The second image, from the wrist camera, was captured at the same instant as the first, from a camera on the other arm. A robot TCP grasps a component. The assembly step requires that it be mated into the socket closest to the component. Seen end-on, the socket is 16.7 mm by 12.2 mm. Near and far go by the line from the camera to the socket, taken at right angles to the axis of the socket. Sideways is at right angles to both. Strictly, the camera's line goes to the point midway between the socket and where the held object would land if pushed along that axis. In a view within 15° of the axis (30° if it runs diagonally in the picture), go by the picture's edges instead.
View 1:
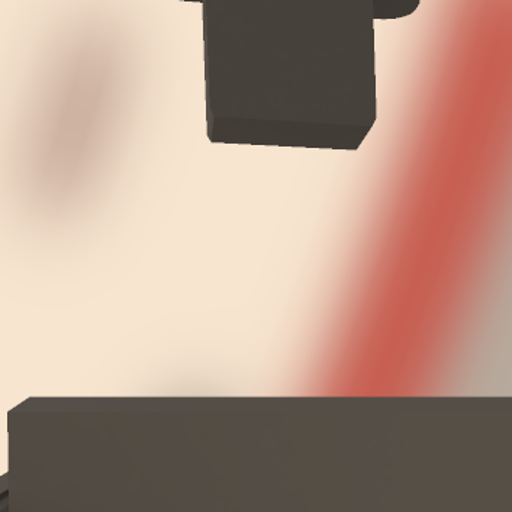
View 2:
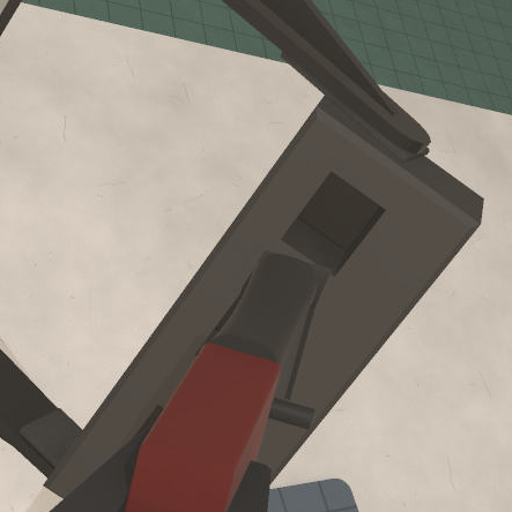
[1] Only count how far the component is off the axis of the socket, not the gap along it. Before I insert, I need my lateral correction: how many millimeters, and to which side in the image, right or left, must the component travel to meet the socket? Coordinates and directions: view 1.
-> 4.5 mm, left

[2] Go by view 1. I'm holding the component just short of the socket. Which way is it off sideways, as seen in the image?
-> Right.

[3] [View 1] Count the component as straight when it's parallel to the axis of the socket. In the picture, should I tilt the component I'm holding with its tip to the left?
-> Yes

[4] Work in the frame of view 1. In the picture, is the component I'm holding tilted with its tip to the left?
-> No

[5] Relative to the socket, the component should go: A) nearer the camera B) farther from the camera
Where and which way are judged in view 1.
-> B

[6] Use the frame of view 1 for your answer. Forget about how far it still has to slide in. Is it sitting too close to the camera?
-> Yes
